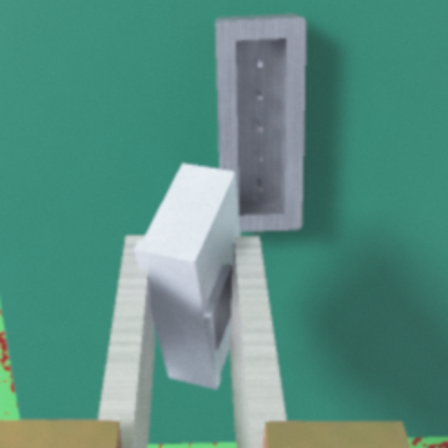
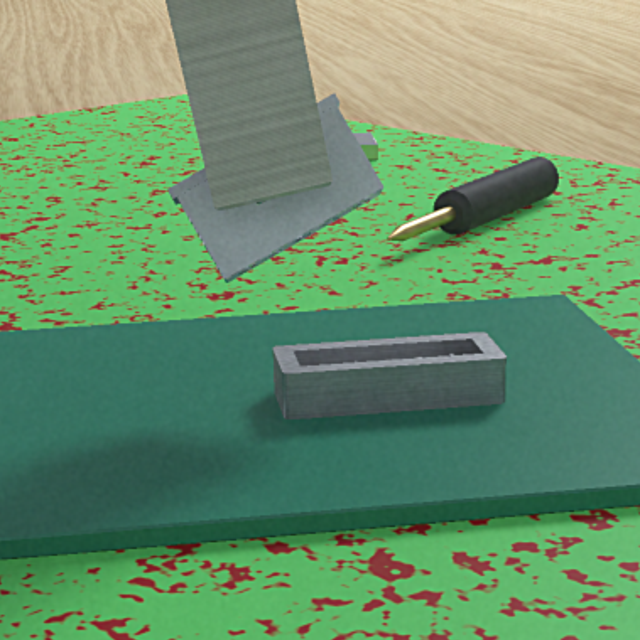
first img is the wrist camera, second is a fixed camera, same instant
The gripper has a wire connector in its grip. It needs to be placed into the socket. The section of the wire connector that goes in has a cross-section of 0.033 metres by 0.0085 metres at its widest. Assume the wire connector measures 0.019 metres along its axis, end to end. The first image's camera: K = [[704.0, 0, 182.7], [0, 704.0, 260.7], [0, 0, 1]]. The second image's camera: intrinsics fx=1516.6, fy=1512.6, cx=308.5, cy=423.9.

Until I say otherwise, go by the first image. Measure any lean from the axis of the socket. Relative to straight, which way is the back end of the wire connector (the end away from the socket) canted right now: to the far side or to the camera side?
Far side
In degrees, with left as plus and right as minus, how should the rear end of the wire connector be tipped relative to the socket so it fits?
-24°
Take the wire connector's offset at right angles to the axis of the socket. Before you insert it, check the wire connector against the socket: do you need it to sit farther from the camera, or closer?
Closer
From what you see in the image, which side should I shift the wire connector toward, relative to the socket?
The right
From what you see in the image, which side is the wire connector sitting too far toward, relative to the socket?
The left
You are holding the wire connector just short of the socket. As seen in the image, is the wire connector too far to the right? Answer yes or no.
No
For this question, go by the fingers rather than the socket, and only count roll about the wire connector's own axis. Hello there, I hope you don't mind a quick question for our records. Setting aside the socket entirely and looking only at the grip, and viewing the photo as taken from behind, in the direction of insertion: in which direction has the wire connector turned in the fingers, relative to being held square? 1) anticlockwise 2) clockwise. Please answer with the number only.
1
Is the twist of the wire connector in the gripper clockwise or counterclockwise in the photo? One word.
counterclockwise
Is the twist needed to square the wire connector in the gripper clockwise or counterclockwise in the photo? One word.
clockwise
